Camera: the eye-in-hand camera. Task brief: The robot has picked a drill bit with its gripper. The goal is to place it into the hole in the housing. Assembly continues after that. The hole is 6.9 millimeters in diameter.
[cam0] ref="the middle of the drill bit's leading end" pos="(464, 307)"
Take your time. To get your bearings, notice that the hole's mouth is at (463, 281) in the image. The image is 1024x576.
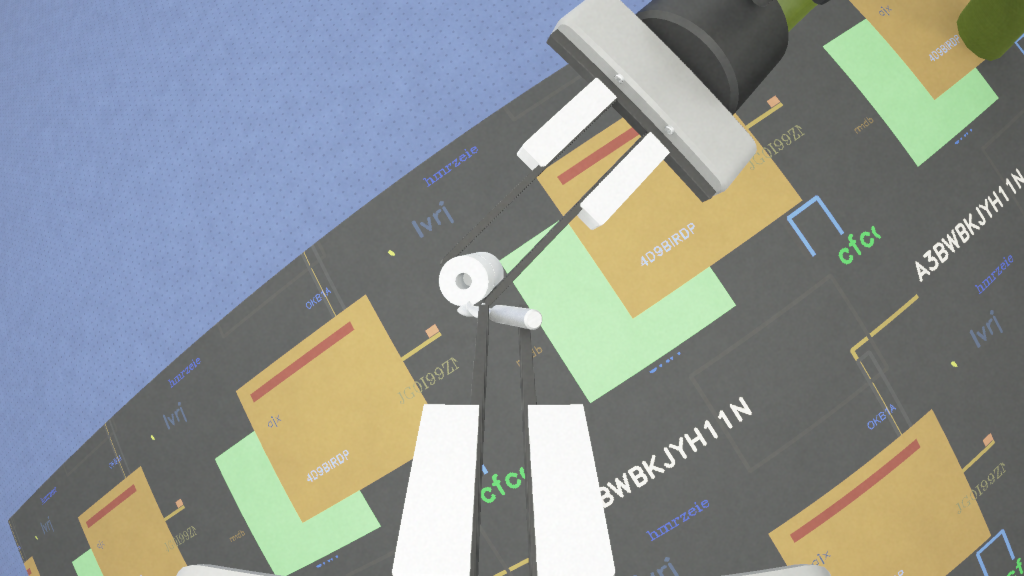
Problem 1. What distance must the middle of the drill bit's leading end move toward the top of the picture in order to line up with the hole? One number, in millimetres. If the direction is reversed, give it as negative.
9.9
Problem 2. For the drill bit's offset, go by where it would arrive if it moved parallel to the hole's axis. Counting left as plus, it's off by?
-1.7 mm
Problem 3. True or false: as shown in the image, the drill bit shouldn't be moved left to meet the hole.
False
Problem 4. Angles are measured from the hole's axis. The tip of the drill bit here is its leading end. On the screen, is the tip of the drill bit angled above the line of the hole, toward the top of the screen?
No
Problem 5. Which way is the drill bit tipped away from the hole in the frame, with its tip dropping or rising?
dropping
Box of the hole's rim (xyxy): [454, 272, 471, 289]
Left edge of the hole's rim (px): (454, 281)
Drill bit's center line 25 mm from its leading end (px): (488, 312)
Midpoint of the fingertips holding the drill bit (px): (503, 315)
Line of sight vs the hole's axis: 14°
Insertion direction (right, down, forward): [0.14, -0.10, 0.99]
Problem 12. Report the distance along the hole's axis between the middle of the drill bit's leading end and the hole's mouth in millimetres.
Can't tell exactly from nearly end-on: probably 0 to 15 mm. A side view would help.
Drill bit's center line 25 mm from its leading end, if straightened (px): (448, 317)
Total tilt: 33°
